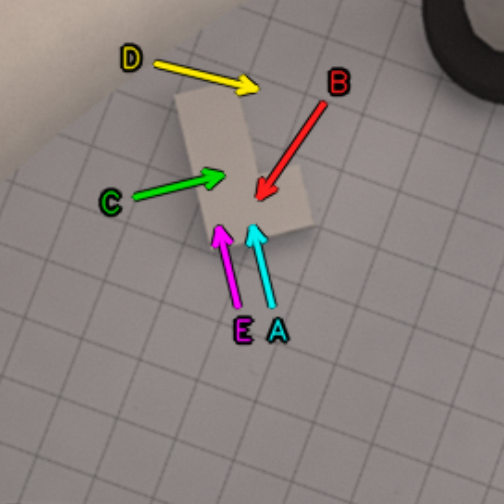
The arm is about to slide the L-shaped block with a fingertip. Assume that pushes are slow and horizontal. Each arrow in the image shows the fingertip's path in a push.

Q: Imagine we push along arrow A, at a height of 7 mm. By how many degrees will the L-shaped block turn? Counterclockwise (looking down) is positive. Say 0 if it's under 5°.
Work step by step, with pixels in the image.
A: The push goes from [272, 305] to [253, 228].
In the image, it goes mostly up.
The center of mass is at [237, 173].
The push's line passes through the center of mass.
Pushing up, through the center of mass, slides it with almost no turn.
Answer: 0
